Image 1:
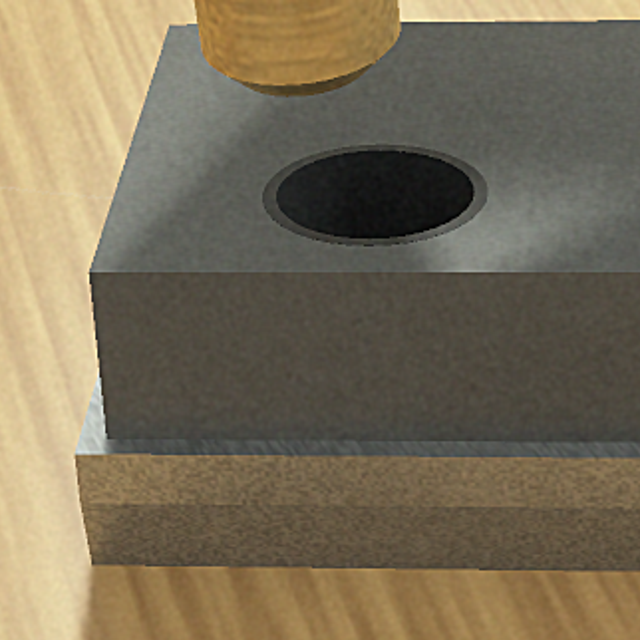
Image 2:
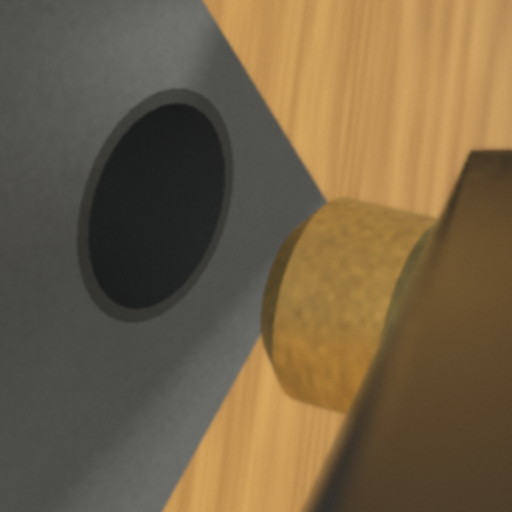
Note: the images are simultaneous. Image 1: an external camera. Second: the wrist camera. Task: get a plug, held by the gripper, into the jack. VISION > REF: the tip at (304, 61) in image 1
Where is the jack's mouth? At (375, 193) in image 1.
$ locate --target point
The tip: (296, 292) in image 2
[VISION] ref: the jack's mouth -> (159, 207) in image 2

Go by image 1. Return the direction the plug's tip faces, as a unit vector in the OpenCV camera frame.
[0.11, 0.77, 0.63]
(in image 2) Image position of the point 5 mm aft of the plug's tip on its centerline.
(351, 306)
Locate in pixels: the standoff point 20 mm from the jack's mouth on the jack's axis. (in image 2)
(363, 274)
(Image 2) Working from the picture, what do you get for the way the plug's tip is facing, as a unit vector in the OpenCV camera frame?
[-0.90, -0.23, 0.36]
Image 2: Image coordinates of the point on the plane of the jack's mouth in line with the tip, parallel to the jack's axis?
(182, 253)
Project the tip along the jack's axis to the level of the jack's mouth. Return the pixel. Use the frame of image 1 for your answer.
(309, 188)
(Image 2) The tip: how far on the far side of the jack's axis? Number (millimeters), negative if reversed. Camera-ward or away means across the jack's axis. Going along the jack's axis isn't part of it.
5.1
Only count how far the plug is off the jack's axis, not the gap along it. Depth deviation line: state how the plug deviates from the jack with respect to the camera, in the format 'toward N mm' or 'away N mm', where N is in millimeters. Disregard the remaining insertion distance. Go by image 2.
away 5.1 mm
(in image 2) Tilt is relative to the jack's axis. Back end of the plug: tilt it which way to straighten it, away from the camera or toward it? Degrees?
Toward the camera, 5°
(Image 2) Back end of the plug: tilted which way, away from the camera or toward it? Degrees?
Away from the camera, 5°
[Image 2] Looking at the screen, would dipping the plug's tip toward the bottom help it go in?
No
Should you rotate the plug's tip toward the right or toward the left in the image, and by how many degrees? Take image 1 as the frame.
Toward the left, 4°
